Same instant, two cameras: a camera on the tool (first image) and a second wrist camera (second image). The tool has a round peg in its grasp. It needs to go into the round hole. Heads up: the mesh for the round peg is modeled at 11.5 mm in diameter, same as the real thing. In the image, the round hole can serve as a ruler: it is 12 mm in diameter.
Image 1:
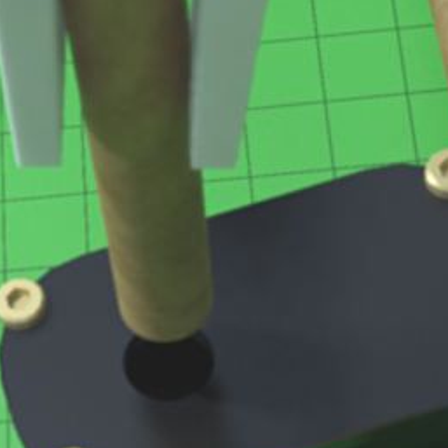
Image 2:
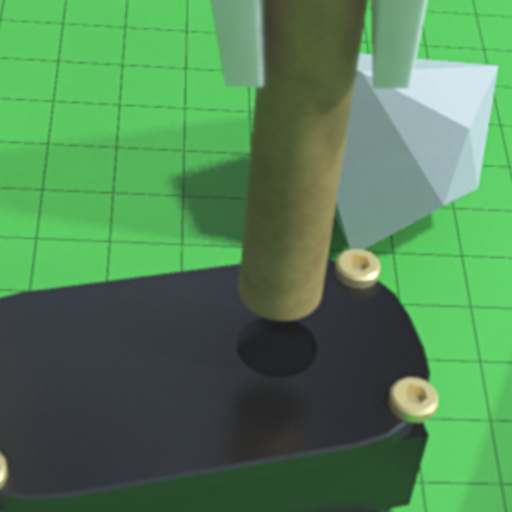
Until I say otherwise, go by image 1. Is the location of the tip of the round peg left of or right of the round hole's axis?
Right

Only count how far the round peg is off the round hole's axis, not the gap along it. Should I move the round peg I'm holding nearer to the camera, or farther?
I should move it nearer.

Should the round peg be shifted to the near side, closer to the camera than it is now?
Yes
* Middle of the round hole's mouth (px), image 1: x=168, y=360
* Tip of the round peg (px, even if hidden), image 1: x=166, y=306
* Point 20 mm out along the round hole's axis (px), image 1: x=156, y=278
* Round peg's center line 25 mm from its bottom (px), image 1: x=150, y=187
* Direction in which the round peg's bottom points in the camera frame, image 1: [0.09, 0.39, 0.91]
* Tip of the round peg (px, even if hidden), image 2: x=279, y=296
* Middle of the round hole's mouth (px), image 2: x=276, y=346
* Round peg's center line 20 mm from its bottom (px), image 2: x=292, y=188
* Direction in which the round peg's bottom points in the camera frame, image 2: [-0.11, 0.64, 0.76]
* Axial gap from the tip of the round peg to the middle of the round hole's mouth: 12 mm
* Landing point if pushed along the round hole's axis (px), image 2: x=272, y=351
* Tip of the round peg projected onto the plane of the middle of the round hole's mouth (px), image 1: x=173, y=352
